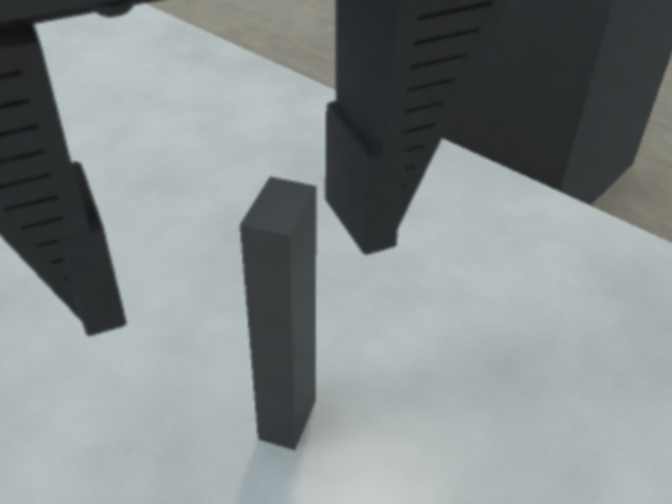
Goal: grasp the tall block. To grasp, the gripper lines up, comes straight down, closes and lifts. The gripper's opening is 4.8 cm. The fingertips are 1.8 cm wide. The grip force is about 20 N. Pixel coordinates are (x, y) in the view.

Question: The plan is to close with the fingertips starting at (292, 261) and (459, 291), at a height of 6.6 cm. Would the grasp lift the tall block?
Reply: No
